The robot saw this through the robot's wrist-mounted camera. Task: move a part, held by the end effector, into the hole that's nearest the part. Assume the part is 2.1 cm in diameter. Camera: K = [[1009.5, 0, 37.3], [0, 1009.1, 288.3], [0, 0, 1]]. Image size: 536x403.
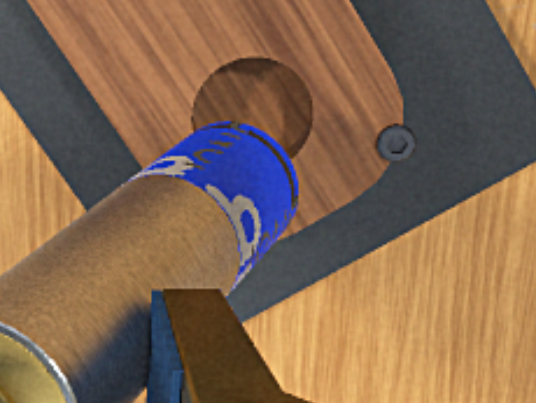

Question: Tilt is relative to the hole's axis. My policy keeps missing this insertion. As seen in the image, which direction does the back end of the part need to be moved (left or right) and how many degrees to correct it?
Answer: Right, 21 degrees
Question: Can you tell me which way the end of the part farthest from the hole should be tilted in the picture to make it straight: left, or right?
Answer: Right
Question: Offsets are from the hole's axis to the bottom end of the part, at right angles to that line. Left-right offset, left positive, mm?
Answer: 3 mm
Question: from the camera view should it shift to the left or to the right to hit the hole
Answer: to the right
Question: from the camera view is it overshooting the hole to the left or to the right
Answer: to the left
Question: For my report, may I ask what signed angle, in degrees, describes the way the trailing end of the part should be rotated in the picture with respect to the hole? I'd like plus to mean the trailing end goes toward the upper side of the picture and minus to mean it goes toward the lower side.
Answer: +4°
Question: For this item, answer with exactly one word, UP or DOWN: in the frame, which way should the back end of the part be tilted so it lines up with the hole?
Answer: UP
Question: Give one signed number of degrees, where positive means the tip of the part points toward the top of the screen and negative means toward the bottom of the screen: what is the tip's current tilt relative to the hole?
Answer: 4
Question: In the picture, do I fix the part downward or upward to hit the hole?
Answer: Fix it upward in the picture.
